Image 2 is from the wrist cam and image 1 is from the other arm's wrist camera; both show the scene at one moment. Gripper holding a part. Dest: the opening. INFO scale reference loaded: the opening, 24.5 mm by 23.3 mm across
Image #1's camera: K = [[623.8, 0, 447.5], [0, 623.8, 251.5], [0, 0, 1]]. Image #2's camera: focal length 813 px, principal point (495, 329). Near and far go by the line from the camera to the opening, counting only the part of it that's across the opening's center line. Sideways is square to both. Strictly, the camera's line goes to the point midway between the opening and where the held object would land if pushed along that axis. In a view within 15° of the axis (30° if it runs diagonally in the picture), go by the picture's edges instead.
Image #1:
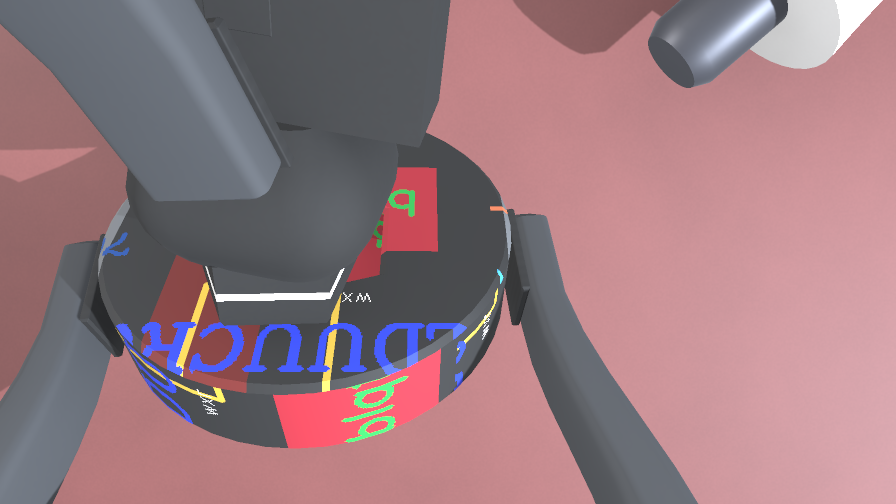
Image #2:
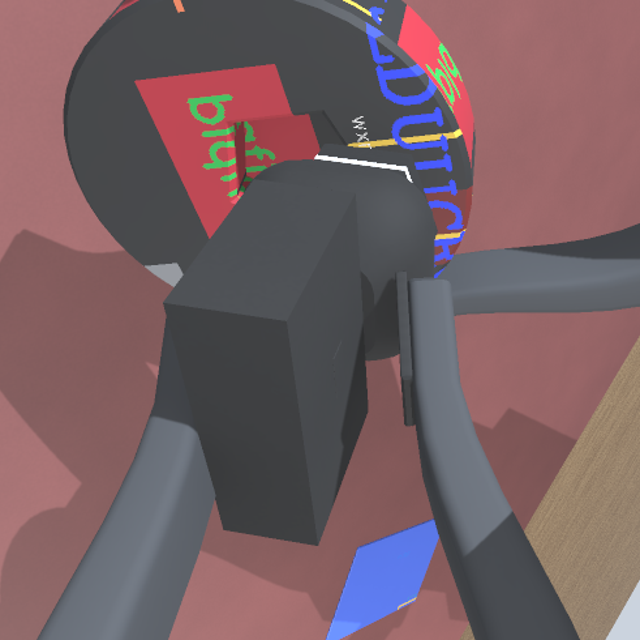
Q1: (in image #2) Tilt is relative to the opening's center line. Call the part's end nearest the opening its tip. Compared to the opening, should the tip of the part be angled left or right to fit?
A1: Left.
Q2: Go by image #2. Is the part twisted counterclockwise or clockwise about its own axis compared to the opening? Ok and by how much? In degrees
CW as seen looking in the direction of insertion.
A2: clockwise, 11 deg
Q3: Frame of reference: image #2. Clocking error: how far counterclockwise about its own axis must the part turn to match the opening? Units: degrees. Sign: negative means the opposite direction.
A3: 11
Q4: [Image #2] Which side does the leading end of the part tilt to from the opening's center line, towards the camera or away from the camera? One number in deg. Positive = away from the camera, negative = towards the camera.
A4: 1
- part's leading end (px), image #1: (279, 279)
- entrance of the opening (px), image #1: (320, 238)
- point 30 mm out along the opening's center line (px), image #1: (297, 79)
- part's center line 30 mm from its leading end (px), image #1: (268, 93)
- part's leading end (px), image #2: (372, 198)
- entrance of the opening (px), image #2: (295, 174)
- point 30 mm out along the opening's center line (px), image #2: (255, 289)
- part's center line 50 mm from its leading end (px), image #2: (267, 406)
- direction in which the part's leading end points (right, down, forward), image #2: [0.15, -0.64, 0.75]
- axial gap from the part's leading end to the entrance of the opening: 3.6 mm
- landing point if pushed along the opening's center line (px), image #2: (374, 186)
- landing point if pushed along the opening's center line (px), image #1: (283, 295)
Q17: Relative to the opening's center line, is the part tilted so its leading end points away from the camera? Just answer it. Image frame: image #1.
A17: no
